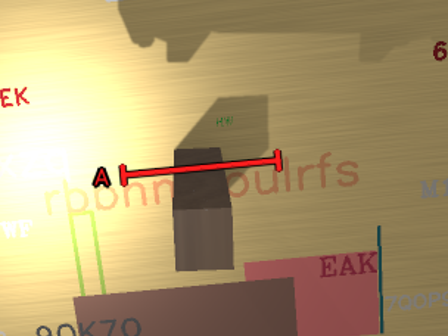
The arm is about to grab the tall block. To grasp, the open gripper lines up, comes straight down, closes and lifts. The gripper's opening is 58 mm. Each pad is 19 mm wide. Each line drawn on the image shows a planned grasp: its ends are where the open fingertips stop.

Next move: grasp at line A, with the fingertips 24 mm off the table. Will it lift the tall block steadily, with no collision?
Yes.
